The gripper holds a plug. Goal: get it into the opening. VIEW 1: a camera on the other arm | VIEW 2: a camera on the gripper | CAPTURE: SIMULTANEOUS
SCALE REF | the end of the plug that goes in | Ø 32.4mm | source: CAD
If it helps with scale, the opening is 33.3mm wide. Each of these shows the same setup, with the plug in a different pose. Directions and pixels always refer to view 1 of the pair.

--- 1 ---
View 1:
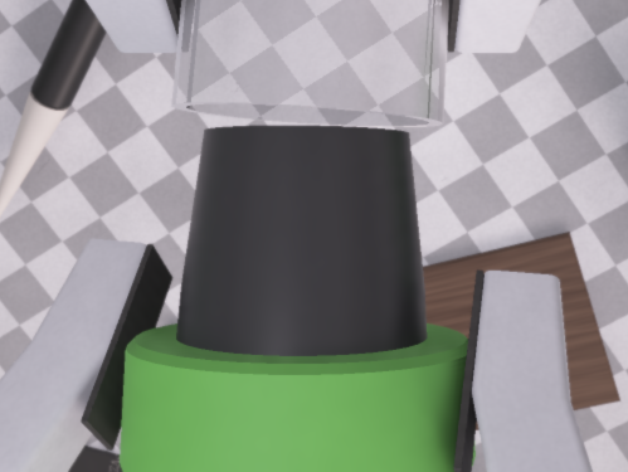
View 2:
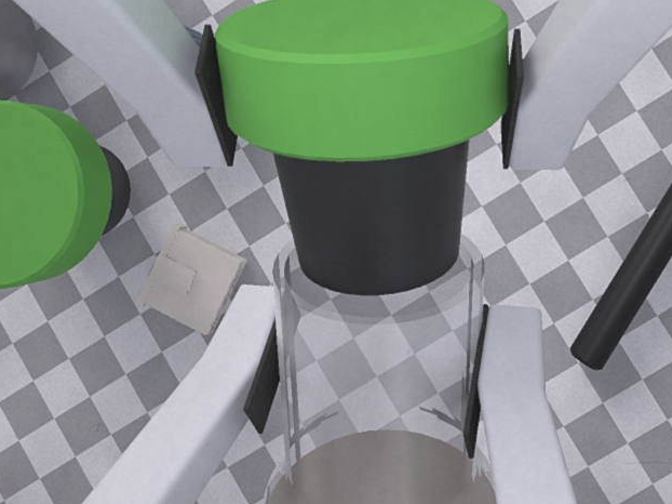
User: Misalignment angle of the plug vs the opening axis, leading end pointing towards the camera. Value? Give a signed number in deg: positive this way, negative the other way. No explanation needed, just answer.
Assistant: -1
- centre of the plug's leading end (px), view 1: (307, 132)
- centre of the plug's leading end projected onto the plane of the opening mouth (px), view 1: (308, 116)

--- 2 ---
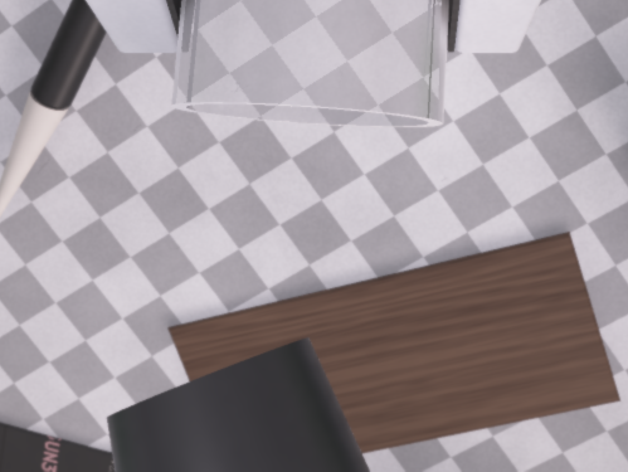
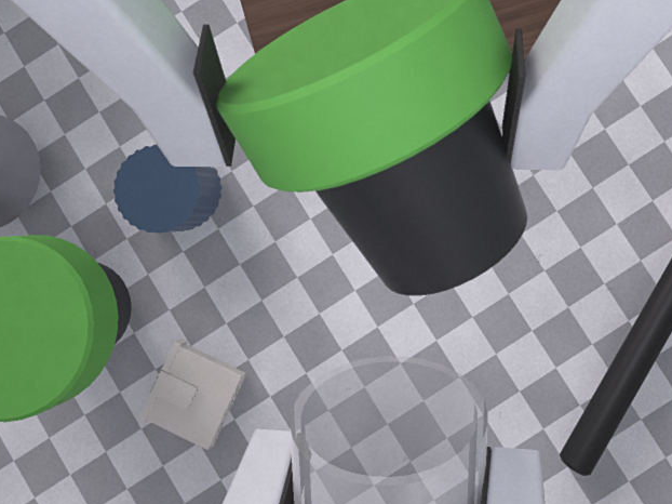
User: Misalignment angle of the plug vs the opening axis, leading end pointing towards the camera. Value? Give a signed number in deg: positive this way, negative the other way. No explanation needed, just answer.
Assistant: -12
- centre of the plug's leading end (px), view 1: (210, 376)
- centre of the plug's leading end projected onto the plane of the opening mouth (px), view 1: (233, 113)

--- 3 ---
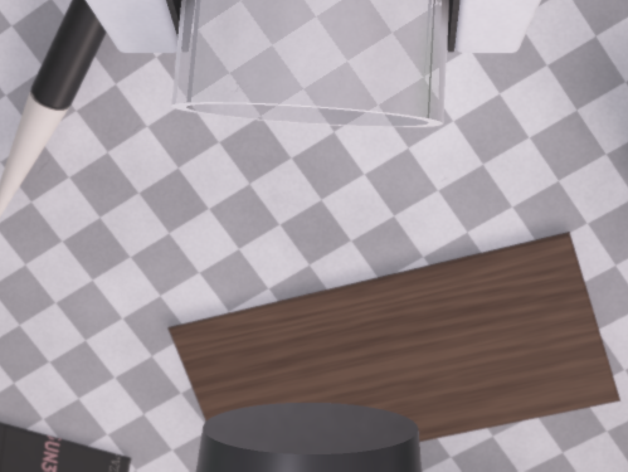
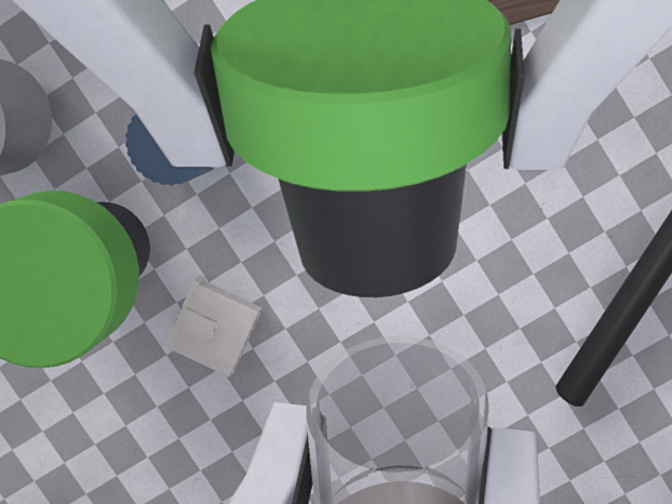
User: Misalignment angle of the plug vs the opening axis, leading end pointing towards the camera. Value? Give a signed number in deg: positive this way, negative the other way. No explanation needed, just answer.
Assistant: -1
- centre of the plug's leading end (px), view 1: (311, 425)
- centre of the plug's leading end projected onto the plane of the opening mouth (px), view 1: (332, 117)

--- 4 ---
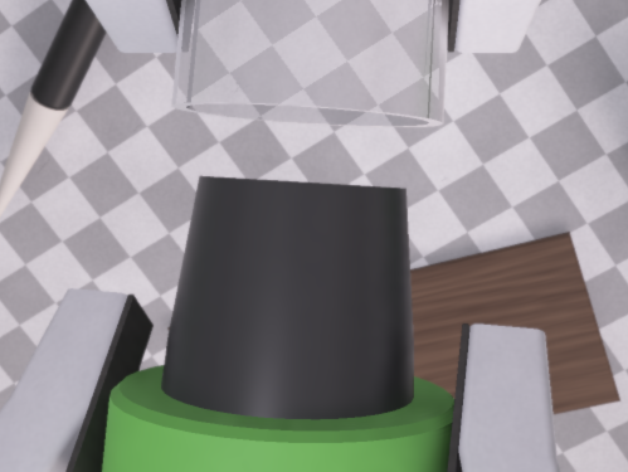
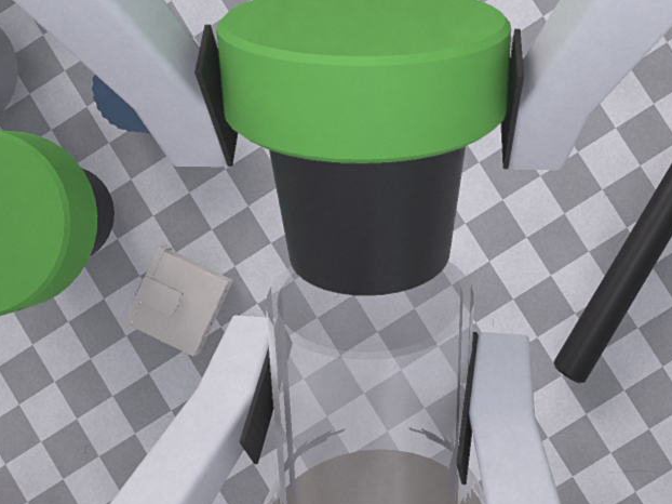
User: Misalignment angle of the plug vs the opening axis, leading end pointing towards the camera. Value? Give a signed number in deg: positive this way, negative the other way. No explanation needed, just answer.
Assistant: 0
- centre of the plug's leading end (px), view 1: (303, 182)
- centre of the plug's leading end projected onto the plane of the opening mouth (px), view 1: (308, 116)
